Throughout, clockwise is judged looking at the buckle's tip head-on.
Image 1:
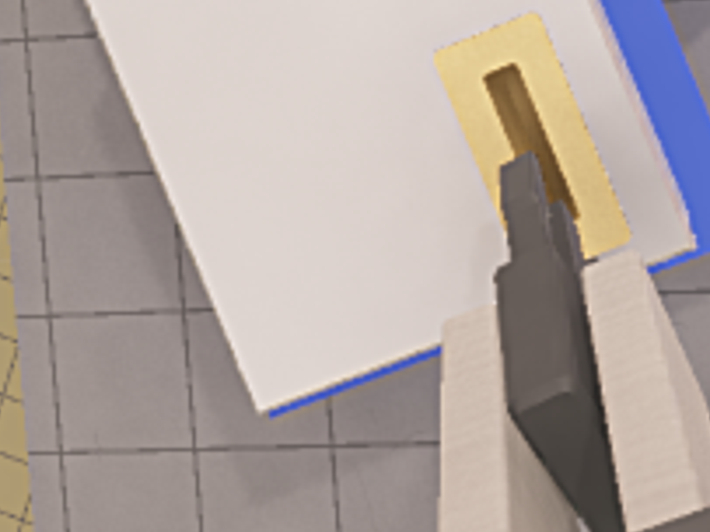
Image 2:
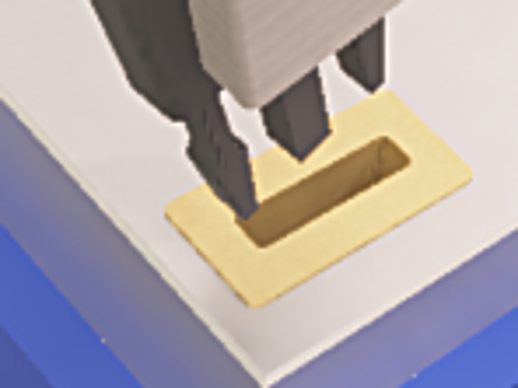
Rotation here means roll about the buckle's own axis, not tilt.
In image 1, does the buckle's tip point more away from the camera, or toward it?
Away
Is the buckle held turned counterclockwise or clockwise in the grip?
Clockwise
